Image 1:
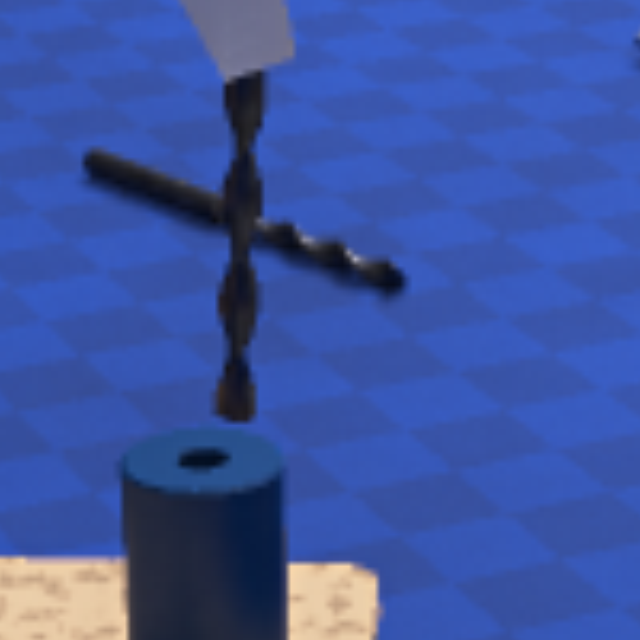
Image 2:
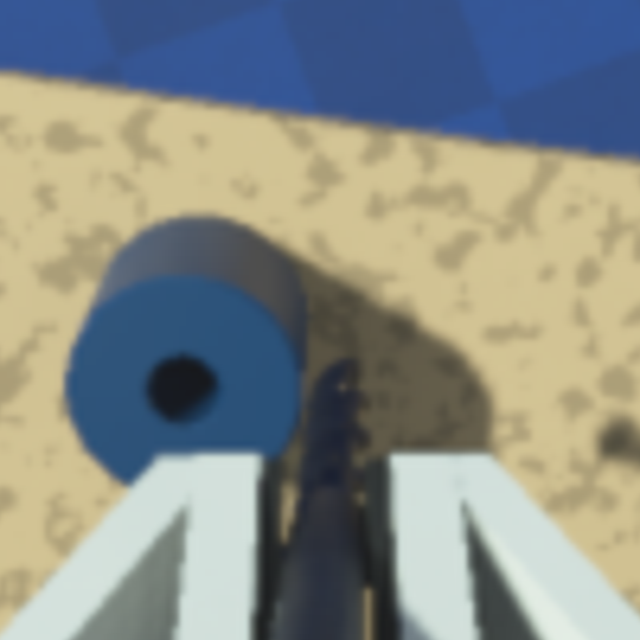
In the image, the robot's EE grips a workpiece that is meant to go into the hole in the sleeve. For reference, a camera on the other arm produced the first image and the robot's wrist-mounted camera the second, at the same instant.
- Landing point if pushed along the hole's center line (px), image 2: x=342, y=350
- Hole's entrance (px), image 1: x=201, y=458
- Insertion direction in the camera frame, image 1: [0.04, 0.88, 0.47]

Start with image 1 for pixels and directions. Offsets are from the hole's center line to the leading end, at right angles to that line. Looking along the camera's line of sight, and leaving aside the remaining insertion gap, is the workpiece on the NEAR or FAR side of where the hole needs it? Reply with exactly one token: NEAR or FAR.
NEAR
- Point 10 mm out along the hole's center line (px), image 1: x=198, y=360
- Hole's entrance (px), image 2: x=183, y=391
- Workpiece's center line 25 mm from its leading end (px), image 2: x=333, y=476
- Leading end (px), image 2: x=342, y=383
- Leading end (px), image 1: x=234, y=418

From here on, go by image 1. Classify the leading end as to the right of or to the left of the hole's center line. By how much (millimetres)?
3.2 mm right

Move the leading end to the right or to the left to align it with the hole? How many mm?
3.2 mm left
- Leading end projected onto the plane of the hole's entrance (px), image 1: x=237, y=502
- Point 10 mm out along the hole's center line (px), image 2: x=173, y=432
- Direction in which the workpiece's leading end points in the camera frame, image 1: [-0.02, 0.89, 0.45]

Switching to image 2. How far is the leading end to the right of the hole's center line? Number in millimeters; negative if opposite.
+10.4

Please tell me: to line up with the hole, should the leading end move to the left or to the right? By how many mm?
10.4 mm left

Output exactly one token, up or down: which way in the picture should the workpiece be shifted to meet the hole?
down

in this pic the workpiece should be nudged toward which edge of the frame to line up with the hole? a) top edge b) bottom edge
b
